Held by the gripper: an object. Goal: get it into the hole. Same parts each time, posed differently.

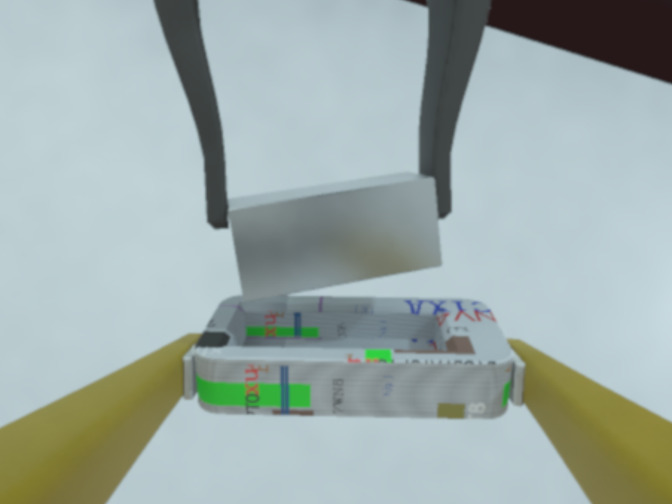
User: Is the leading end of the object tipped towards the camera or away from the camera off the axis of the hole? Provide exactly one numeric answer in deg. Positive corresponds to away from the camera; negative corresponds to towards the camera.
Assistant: -4
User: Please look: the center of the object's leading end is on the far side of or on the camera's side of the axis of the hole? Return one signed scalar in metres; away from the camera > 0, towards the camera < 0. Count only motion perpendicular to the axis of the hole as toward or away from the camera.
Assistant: 0.006
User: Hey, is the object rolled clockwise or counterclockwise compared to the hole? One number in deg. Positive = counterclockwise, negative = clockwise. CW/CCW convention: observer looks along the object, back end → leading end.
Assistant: 14
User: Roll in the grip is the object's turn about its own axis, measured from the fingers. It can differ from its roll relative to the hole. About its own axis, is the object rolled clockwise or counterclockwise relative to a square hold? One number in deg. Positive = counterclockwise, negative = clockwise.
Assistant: 1
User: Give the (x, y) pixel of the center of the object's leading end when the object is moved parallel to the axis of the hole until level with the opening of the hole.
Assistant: [337, 315]
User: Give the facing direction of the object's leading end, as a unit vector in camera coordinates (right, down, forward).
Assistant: [0.12, 0.97, 0.21]
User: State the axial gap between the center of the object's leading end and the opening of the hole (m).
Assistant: 0.013 m

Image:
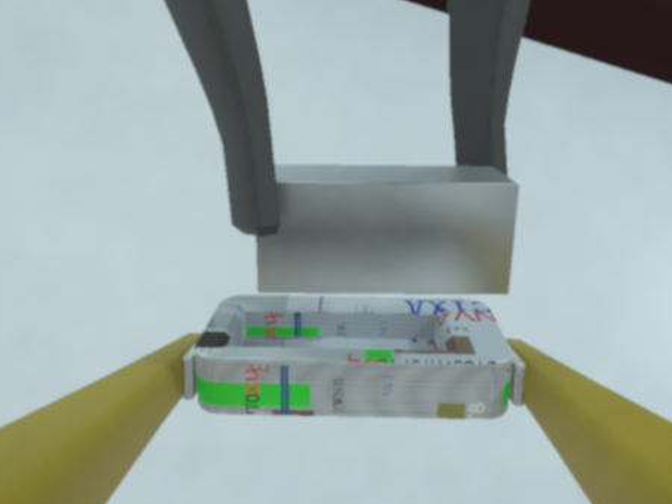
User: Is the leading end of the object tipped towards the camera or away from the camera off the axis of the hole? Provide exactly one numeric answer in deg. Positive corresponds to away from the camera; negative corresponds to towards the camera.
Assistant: 0
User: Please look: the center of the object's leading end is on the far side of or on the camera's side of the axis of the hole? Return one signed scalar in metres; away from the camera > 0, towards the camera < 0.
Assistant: -0.020
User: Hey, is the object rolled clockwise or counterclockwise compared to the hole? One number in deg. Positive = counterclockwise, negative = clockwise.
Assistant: 2
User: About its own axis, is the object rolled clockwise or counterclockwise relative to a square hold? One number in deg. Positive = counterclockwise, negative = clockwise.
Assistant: -31
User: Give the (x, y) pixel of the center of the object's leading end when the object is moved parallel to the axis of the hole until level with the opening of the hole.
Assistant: [377, 361]
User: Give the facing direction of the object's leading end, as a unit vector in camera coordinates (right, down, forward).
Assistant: [-0.01, 0.96, 0.28]
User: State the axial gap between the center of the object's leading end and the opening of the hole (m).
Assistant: 0.022 m

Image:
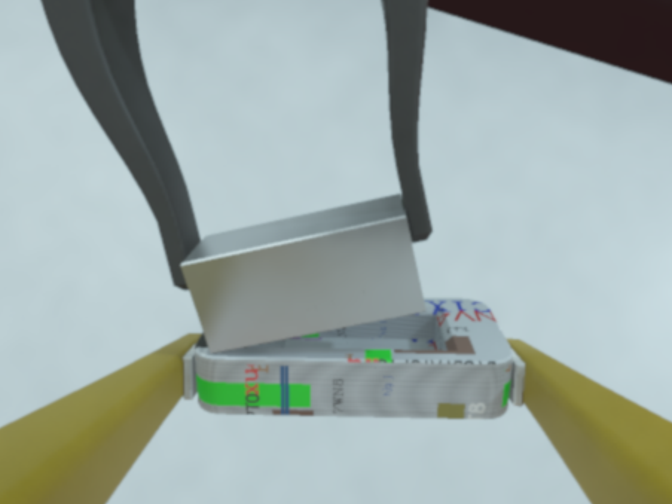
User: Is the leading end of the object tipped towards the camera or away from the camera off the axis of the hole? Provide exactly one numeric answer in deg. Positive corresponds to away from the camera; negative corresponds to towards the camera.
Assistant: 1
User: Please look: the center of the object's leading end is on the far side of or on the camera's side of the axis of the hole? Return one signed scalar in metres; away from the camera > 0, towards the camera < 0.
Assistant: -0.008
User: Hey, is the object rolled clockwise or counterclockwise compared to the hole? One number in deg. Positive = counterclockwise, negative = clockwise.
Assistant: -1
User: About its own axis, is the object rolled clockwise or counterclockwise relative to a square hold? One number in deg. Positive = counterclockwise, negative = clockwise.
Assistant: 0
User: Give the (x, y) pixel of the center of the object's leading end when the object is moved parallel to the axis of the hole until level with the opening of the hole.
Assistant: [320, 338]
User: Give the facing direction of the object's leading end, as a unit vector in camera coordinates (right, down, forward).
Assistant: [0.23, 0.93, 0.30]
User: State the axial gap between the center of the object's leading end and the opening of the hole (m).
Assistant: 0.007 m

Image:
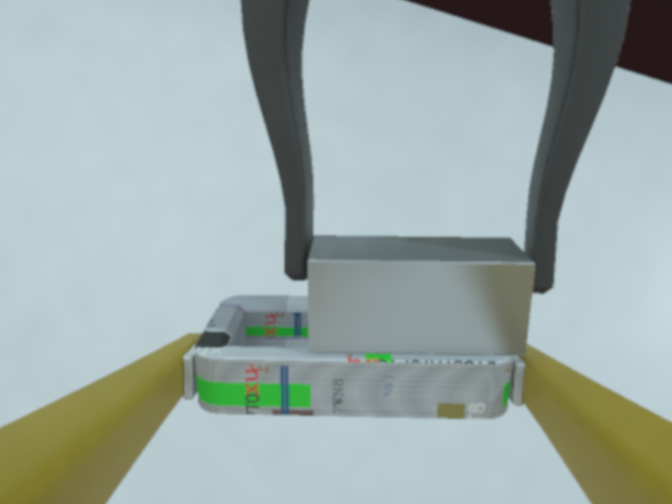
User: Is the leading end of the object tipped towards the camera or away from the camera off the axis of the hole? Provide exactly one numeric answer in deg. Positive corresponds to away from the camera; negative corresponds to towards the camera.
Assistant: 0
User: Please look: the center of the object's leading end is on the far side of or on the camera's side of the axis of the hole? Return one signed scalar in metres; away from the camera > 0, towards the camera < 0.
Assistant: -0.005
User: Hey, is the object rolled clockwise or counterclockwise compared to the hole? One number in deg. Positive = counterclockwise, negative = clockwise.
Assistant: 1
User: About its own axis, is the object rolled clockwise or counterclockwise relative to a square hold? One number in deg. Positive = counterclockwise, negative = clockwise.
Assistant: 7
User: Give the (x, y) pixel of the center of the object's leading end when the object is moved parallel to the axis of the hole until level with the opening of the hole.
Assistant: [412, 335]
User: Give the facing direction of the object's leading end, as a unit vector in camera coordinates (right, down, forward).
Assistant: [-0.01, 0.96, 0.29]
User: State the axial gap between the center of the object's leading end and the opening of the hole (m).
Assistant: 0.000 m
